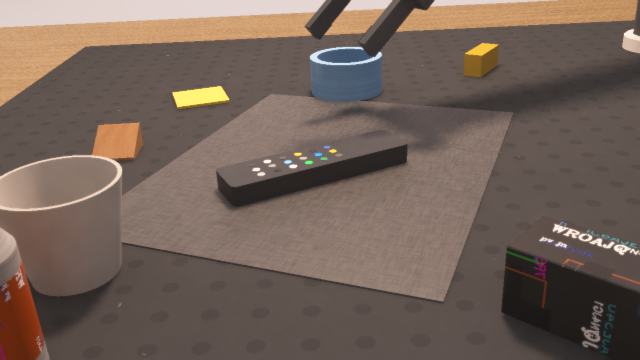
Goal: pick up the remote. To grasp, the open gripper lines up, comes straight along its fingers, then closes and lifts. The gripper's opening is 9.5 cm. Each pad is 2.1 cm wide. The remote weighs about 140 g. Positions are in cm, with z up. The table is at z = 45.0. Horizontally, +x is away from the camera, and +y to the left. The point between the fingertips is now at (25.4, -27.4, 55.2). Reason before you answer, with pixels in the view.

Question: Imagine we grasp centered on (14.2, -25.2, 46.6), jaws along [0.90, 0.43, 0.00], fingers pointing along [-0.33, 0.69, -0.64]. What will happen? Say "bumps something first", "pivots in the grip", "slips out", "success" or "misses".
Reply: Open fingertips: (301, 142) and (343, 175)
Their height above the table: 1.6 cm
Way in: clear.
The fingers overlap it by 1.8 cm from their tips.
Width at the pads: 4.9 cm
Once gripped, the pads press on it head-on.
Weight: about 140 g
Center of mass: (315, 165)
The pads can hold that.
Answer: success
